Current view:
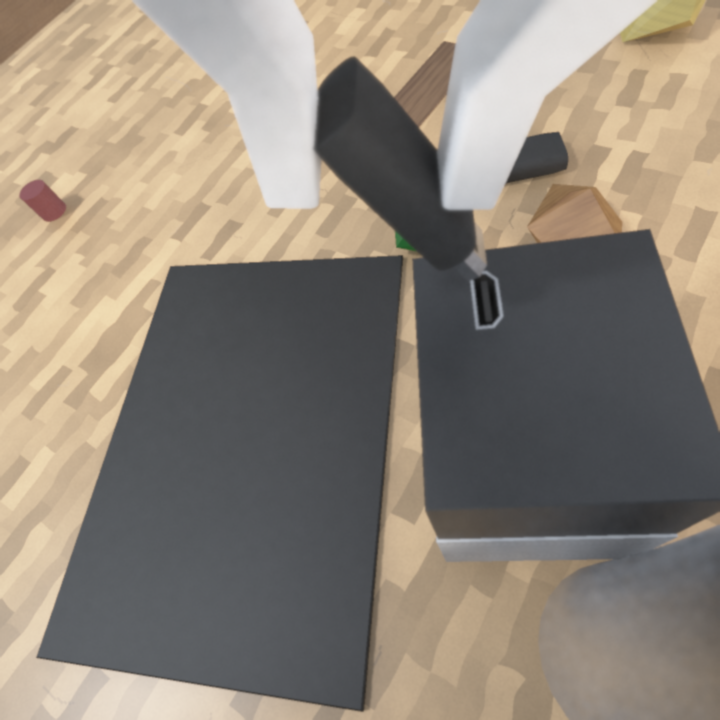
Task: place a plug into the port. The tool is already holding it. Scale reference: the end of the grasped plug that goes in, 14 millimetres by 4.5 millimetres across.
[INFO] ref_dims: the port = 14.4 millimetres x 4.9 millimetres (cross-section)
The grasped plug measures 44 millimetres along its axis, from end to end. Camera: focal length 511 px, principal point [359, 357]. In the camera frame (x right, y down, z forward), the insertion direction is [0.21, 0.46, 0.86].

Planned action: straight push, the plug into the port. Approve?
Not yet. Swing the plug's tail end 29 deg to the right, pivoting on its bottom. Move the plug 2 mm to the right and 3 mm nearer to the camera. Then push it straight in.
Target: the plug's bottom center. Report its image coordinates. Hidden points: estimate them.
[475, 252]
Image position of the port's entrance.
[486, 298]
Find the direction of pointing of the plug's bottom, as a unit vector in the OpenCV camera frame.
[0.65, 0.40, 0.64]
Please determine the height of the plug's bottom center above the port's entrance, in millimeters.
13
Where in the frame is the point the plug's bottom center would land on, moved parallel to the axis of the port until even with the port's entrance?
[476, 286]
